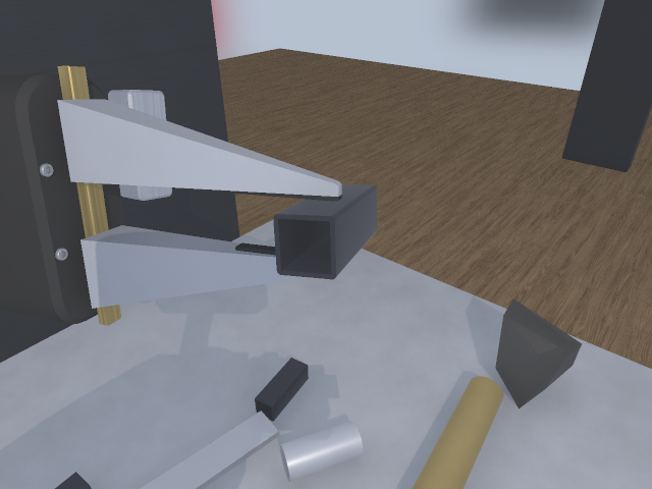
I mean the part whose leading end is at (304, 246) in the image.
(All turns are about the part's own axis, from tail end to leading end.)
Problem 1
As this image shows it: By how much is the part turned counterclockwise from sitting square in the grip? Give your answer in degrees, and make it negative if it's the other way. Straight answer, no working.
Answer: 2
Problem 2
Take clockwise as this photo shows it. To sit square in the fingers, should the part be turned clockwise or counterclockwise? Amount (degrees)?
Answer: clockwise, 2°
